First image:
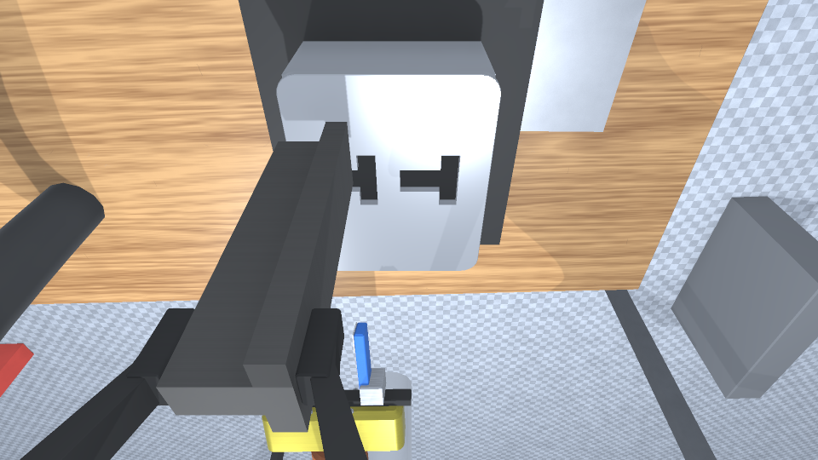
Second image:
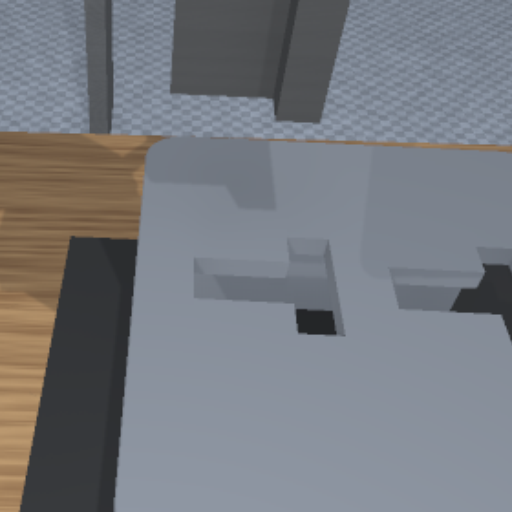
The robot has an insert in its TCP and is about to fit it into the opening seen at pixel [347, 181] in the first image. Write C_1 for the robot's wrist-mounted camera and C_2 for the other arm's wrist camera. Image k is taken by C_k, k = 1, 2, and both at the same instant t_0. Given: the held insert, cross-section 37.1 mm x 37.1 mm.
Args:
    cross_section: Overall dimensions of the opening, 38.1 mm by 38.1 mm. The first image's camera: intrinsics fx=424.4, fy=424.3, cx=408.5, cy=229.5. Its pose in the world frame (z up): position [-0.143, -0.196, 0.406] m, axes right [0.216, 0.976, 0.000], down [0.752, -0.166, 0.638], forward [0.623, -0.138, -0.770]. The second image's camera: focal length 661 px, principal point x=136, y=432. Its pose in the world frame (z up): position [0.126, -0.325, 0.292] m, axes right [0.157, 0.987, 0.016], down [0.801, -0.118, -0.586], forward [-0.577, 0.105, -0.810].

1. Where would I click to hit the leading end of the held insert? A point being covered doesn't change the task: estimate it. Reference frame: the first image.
x=315, y=154
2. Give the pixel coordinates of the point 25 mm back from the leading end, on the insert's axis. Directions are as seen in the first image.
x=307, y=179
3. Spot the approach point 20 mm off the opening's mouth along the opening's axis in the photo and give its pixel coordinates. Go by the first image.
x=343, y=199
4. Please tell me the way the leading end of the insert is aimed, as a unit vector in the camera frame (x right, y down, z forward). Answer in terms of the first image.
[0.00, -0.64, 0.77]
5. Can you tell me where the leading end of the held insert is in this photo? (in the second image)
x=241, y=82
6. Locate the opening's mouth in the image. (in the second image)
x=265, y=280
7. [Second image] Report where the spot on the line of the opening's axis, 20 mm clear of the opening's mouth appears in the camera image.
x=279, y=217
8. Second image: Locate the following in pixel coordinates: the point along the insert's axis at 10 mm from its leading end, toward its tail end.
x=247, y=41
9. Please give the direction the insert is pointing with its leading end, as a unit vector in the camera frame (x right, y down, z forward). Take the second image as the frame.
[-0.02, 0.59, 0.81]
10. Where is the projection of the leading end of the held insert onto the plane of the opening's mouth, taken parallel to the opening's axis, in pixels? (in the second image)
x=225, y=193
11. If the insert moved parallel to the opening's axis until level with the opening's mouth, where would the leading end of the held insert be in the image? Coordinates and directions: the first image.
x=325, y=126
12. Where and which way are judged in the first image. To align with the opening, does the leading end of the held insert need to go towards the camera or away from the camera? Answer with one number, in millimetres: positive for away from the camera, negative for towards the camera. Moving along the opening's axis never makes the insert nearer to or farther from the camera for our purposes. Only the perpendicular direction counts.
33.5
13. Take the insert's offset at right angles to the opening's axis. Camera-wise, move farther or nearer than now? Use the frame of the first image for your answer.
Farther
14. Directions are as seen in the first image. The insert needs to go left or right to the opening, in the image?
Right
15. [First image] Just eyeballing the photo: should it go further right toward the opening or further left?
It should go further right.
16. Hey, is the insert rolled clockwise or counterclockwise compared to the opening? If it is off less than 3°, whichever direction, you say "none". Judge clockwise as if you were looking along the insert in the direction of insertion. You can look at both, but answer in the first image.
none
